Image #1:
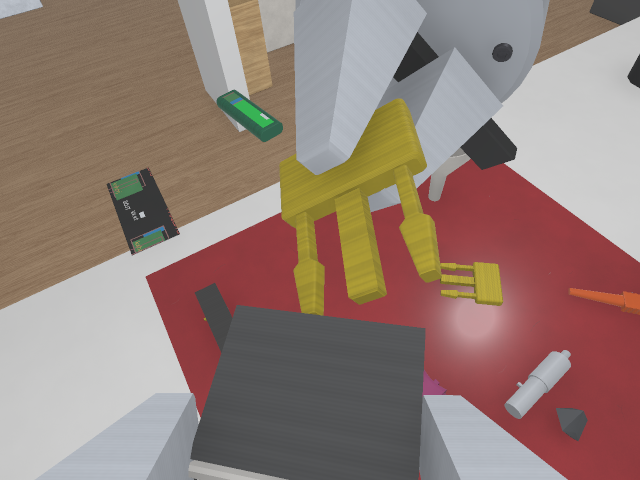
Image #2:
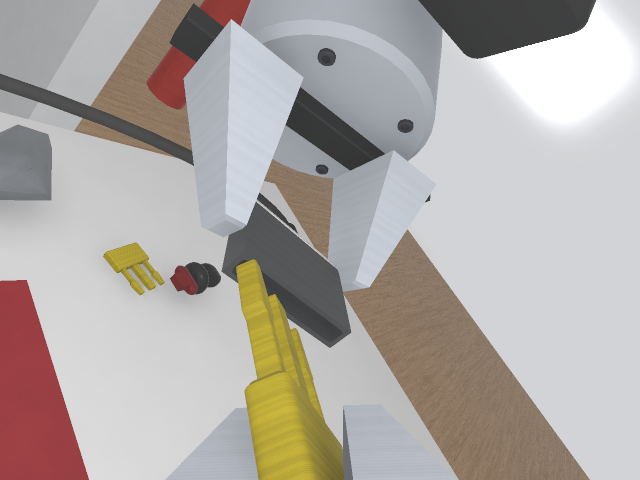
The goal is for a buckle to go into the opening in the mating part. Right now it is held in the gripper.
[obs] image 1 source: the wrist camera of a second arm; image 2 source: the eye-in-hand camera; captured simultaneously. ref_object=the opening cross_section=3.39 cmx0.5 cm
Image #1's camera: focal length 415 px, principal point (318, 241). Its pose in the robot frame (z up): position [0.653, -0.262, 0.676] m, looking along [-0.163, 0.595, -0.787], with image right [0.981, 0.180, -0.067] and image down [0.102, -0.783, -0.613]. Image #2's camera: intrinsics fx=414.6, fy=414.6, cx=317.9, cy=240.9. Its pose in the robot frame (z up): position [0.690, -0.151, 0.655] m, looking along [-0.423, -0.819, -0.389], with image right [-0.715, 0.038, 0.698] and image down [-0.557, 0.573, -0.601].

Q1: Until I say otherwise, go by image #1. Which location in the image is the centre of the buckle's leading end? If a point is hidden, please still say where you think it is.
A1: (368, 298)
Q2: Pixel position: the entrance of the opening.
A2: (328, 323)
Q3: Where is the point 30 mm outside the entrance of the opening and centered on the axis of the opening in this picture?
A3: (350, 205)
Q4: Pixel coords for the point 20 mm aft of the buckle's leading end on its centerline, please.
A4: (354, 218)
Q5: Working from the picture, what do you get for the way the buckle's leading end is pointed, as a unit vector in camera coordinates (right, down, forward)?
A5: [0.09, 0.83, -0.56]
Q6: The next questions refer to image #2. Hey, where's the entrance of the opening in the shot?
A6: (290, 304)
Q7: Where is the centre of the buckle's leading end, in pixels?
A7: (270, 304)
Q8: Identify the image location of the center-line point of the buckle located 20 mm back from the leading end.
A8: (291, 384)
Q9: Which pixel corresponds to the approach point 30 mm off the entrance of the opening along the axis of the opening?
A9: (294, 411)
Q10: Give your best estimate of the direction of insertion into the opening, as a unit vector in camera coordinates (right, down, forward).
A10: [-0.08, -0.52, 0.85]
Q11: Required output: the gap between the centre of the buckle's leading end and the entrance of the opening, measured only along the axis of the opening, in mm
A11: 6
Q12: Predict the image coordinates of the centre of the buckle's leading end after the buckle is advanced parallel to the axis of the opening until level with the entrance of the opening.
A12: (271, 286)
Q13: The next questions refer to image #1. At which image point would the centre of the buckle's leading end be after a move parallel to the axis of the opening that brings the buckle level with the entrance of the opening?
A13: (364, 327)
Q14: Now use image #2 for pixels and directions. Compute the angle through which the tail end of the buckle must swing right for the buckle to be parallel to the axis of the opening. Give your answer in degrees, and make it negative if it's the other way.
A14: -12
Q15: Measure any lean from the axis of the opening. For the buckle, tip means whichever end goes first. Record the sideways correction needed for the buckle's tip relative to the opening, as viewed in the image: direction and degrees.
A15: Right, 12°
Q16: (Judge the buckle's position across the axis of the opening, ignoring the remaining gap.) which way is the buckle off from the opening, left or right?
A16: left
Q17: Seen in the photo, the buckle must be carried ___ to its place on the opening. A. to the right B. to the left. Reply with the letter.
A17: A
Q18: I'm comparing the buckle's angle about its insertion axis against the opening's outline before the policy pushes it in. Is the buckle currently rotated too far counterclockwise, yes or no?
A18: No.
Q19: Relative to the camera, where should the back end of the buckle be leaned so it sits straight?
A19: Toward the camera
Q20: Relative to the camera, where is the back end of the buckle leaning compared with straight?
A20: Away from the camera
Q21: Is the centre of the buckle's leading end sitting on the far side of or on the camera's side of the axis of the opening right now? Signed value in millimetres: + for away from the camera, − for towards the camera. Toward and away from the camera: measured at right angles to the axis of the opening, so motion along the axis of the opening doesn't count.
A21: -5
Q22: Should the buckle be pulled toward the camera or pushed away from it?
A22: pushed
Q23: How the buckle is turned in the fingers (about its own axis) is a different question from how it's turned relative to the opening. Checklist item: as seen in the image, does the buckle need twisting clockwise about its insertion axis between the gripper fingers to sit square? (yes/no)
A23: Yes
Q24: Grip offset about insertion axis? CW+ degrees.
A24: -15°
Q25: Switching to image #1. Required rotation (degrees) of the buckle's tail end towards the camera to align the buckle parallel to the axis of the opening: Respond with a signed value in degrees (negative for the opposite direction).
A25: 1
